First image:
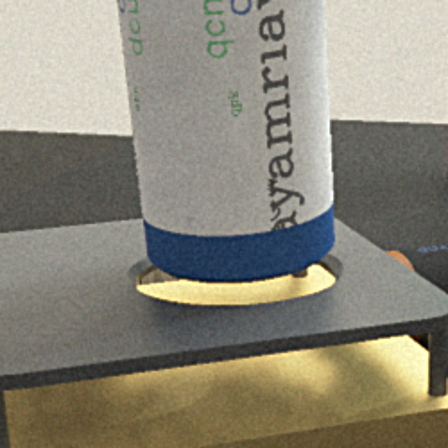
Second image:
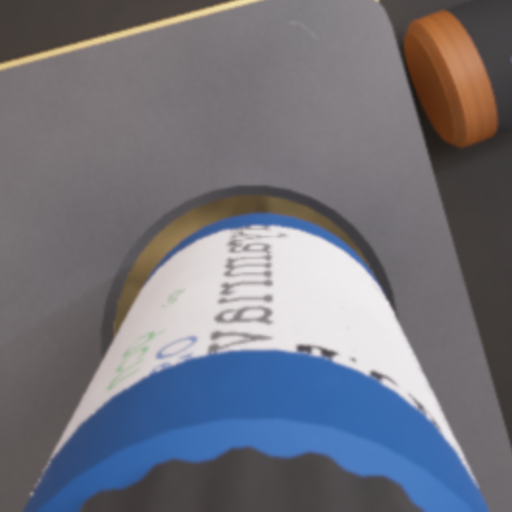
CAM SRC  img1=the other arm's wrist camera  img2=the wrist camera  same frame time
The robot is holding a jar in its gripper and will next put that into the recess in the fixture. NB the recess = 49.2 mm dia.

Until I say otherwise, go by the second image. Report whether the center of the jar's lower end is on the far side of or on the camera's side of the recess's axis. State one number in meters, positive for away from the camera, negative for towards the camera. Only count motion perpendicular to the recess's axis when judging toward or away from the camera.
0.0003
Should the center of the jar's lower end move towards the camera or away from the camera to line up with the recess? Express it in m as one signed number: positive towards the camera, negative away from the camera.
0.0003
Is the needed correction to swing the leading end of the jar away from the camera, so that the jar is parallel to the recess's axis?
yes
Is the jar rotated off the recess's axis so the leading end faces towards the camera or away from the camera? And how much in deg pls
towards, 3 degrees
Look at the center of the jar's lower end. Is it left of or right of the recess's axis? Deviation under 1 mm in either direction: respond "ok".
right
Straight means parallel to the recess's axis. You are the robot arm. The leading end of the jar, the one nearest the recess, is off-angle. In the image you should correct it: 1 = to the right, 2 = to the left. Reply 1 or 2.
2
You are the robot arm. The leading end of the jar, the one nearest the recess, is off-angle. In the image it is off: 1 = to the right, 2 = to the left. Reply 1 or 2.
1
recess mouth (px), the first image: (235, 270)
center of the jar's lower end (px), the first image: (241, 253)
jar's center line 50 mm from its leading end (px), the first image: (224, 42)
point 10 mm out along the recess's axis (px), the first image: (234, 230)
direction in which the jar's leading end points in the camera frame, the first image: [0.06, 0.89, 0.46]
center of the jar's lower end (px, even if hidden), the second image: (261, 343)
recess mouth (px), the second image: (251, 335)
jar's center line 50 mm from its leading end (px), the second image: (258, 503)
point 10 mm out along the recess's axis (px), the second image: (253, 353)
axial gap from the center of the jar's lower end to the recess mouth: 0.0042 m
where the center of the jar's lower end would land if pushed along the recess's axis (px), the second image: (260, 336)
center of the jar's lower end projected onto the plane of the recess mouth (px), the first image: (242, 270)
